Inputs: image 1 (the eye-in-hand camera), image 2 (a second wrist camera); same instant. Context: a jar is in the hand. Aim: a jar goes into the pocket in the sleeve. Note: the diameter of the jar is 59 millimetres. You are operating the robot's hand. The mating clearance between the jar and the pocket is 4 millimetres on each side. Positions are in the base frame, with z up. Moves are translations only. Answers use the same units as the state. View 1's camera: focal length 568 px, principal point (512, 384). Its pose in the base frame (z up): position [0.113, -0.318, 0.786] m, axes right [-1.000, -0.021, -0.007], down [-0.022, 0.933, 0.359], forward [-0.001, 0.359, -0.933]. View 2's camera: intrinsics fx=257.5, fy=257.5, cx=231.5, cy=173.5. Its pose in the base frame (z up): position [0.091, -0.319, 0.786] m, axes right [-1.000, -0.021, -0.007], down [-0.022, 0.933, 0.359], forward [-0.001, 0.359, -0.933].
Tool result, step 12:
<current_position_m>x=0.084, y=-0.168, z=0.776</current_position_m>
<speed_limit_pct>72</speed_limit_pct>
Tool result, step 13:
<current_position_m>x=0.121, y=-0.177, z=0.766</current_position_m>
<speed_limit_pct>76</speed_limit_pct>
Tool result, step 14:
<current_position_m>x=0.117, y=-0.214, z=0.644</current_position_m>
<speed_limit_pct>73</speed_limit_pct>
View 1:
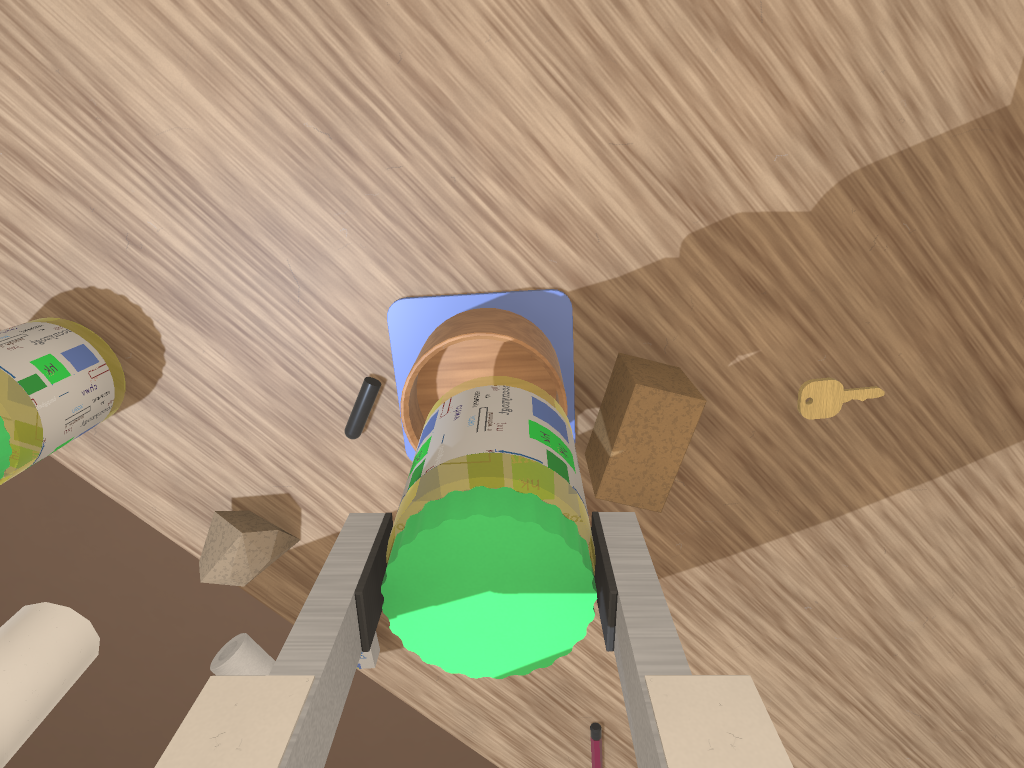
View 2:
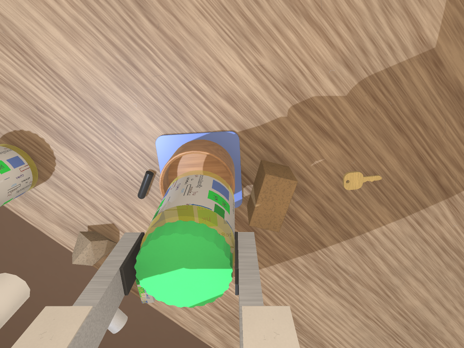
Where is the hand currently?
x=0.117, y=-0.214, z=0.644
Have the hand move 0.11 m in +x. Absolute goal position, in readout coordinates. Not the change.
x=0.227, y=-0.214, z=0.644
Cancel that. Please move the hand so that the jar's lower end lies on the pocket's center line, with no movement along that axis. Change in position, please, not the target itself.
x=0.007, y=0.000, z=0.000
